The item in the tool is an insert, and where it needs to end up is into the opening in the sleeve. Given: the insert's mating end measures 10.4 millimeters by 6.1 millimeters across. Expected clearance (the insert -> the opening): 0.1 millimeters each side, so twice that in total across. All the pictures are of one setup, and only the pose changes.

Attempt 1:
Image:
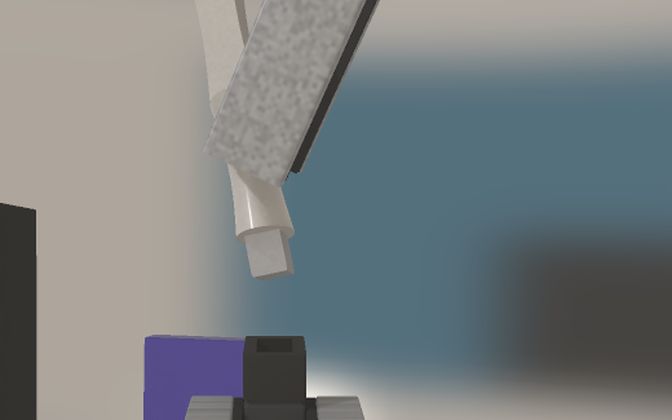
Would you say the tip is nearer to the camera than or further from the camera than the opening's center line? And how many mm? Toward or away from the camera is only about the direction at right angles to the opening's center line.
0.0 mm
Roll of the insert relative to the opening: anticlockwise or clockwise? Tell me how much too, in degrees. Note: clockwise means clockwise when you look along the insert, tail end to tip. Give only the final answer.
Clockwise, 7°
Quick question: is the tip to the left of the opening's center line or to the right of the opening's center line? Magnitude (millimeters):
Left, 0.1 mm
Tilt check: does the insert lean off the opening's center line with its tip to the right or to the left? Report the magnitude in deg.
Right, 11°
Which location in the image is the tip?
(274, 275)

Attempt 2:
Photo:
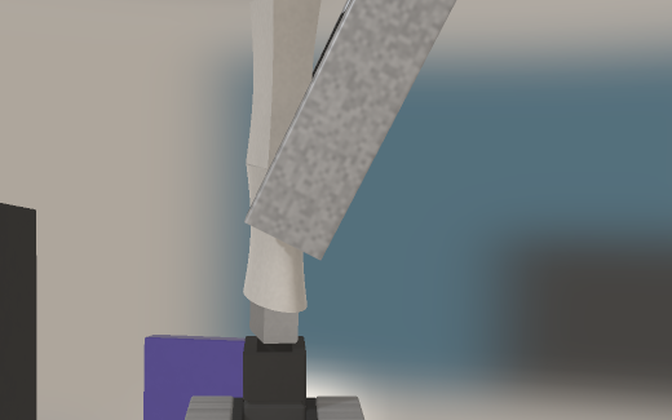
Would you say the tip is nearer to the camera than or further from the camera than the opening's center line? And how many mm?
Further, 1.5 mm
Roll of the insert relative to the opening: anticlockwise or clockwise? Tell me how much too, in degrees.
Anticlockwise, 15°
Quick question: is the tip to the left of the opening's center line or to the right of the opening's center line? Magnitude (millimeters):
Left, 0.3 mm
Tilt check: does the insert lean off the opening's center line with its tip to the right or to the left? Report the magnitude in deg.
Left, 2°
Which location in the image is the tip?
(272, 336)

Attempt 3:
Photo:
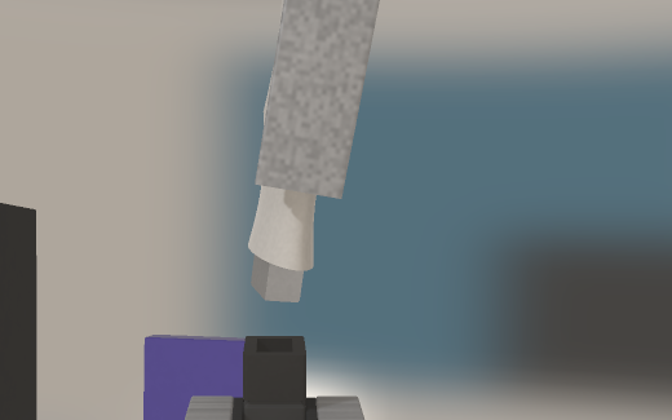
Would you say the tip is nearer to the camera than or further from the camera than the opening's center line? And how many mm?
0.0 mm
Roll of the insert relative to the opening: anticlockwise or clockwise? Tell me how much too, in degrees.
Anticlockwise, 15°
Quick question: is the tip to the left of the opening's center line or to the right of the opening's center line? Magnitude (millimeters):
Left, 0.1 mm
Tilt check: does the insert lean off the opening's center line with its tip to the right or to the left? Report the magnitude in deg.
Left, 7°
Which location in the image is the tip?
(274, 293)

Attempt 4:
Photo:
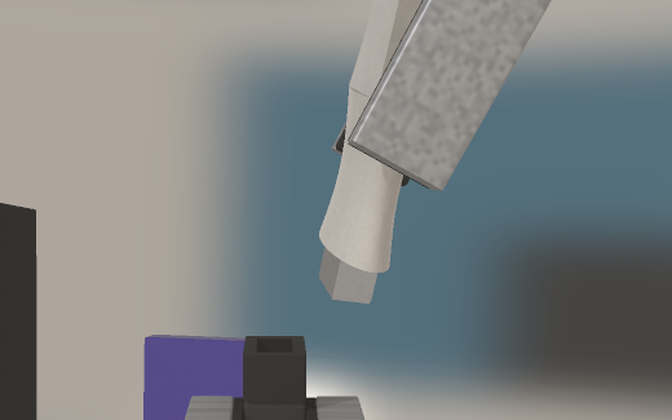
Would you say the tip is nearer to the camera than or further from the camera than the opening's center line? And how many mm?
Nearer, 14.1 mm
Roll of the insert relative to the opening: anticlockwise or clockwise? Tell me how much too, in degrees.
Anticlockwise, 9°
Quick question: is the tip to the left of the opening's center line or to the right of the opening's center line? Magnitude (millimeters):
Right, 11.3 mm
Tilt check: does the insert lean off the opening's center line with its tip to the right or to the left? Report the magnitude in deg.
Left, 11°
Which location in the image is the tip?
(343, 290)

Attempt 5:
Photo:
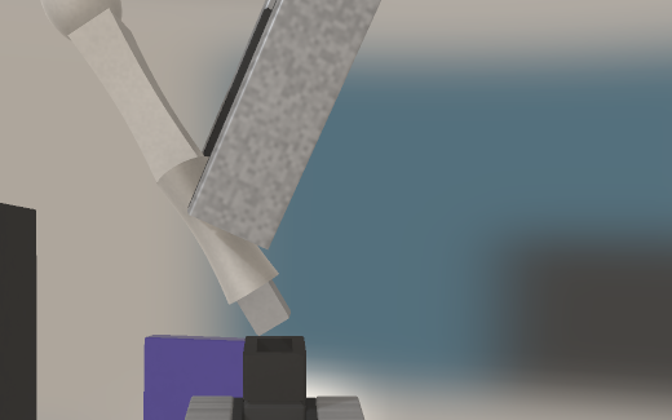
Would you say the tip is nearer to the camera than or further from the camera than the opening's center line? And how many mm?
Nearer, 3.7 mm
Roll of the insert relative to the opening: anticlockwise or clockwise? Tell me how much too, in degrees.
Clockwise, 1°
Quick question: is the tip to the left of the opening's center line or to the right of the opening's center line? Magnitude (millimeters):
Right, 0.1 mm
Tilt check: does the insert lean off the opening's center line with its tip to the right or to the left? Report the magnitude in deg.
Right, 31°
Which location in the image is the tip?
(275, 324)

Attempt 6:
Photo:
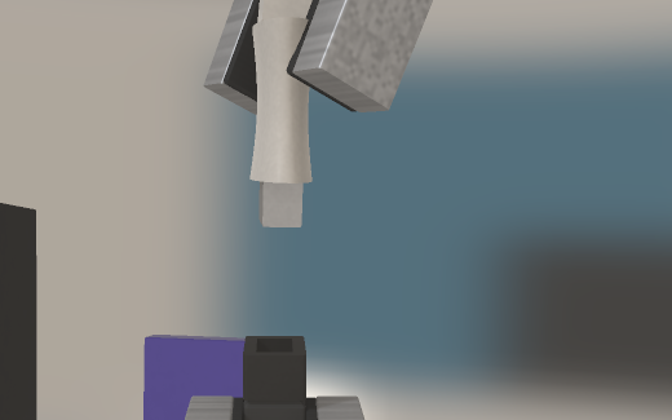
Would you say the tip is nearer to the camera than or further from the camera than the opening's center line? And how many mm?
Nearer, 8.3 mm
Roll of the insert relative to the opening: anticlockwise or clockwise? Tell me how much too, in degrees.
Anticlockwise, 4°
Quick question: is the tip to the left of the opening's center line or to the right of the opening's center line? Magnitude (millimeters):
Right, 0.8 mm
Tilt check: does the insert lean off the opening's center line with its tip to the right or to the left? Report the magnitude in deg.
Left, 1°
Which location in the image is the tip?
(279, 224)

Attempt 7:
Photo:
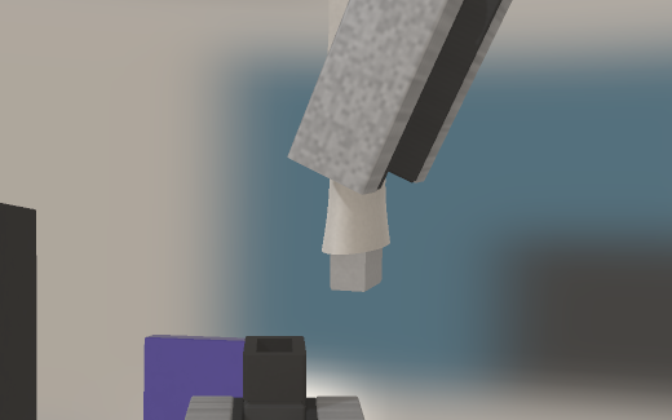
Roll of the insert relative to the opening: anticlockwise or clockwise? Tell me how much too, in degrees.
Clockwise, 22°
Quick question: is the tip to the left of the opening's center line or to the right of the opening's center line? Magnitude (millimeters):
Right, 14.2 mm
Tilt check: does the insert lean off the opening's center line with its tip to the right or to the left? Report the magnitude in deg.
0°
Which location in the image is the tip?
(356, 286)

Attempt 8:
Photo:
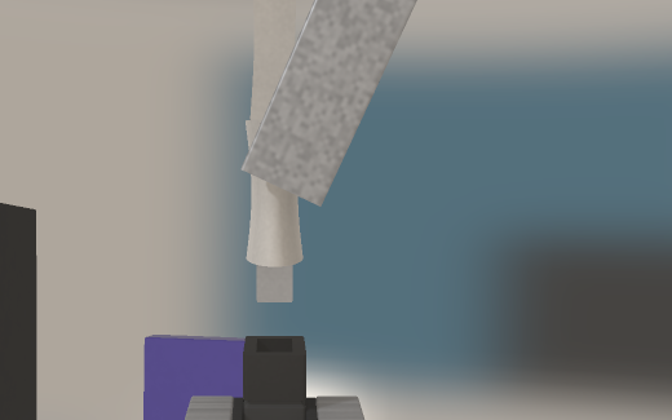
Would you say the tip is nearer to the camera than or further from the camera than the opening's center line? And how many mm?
0.0 mm
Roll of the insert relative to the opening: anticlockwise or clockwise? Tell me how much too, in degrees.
0°
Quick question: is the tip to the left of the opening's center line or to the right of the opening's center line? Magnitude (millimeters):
0.0 mm
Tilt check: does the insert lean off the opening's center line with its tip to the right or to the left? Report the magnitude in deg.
0°
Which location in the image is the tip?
(274, 297)
